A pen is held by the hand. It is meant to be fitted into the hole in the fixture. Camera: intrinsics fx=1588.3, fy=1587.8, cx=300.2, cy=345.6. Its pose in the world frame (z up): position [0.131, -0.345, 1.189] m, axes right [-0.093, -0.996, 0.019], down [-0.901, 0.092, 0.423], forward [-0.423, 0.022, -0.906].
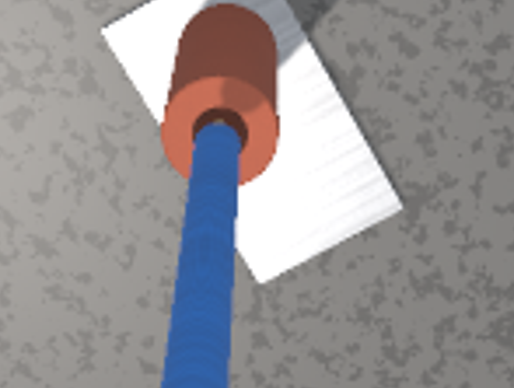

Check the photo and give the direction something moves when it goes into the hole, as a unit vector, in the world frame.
[0.00, 0.00, -1.00]

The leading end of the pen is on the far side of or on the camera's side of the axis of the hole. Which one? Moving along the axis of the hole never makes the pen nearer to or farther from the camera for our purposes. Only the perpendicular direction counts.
Camera's side

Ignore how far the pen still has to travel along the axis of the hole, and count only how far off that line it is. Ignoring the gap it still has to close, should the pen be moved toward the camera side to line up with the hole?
No

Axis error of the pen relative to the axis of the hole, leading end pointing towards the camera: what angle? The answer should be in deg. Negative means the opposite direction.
0

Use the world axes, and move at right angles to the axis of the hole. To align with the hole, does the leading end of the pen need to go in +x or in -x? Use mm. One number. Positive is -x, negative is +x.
3.1

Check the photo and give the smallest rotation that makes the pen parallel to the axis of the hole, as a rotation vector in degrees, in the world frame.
[0, 0, 0]
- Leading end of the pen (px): [219, 120]
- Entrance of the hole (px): [220, 134]
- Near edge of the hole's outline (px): [222, 107]
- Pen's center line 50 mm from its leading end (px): [210, 214]
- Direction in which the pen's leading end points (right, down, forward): [-0.02, -0.42, 0.91]
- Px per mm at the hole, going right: 5.4
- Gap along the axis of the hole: 1.5 mm
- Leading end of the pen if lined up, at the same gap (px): [219, 136]
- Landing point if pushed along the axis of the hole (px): [219, 118]
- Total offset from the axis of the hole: 3.1 mm
